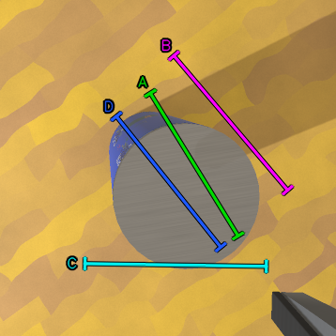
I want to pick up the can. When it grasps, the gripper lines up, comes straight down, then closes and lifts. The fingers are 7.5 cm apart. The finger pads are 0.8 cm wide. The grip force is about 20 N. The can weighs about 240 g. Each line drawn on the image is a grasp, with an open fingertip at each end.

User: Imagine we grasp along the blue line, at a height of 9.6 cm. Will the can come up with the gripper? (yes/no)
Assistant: yes
